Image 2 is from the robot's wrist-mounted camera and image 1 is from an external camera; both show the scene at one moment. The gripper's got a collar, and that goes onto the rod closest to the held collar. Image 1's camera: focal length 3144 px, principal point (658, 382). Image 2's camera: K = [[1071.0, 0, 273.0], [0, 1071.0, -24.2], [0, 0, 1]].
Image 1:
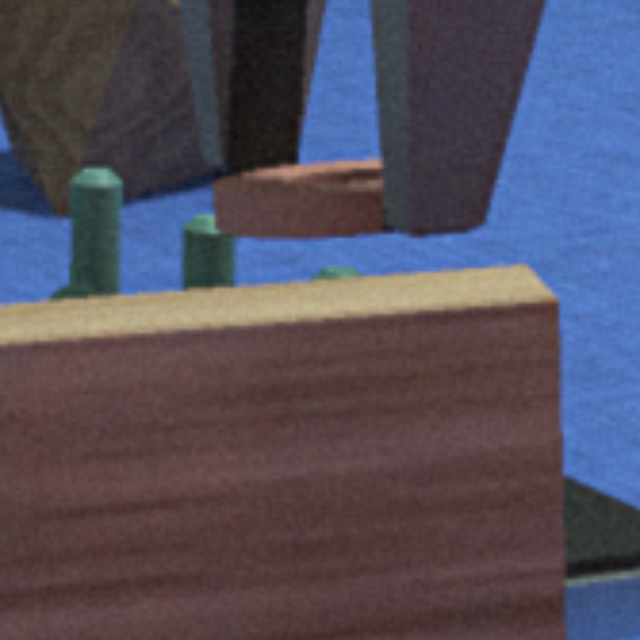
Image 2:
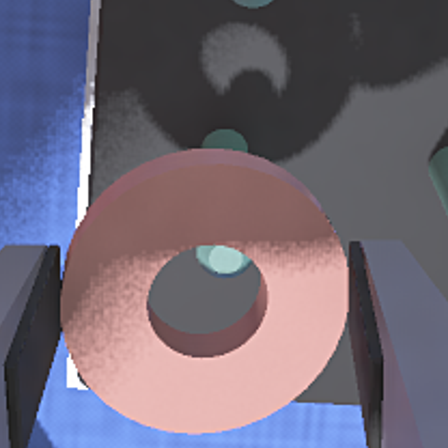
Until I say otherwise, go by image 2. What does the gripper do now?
Swing the collar's back end 6.2° left and 3.6° farther from the camera, pivoting on its leading end. Shift the collar 0.0032 m right. Then push it straight on.
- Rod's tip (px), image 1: (339, 268)
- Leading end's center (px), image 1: (346, 219)
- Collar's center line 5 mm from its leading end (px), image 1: (344, 185)
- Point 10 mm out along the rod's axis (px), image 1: (342, 202)
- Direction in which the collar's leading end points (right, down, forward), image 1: [0.06, 0.98, 0.19]
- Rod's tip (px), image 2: (225, 258)
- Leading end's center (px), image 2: (203, 280)
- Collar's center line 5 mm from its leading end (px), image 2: (207, 297)
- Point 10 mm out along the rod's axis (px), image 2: (226, 294)
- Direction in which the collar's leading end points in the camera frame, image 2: [-0.16, -0.18, 0.97]
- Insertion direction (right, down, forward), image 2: [-0.05, -0.24, 0.97]
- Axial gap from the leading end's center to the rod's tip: 0.0082 m
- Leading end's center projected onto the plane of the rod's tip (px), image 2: (204, 251)
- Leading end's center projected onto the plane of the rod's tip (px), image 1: (344, 273)

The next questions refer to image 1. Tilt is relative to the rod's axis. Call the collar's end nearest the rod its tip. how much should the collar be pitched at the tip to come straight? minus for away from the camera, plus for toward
-3.1°
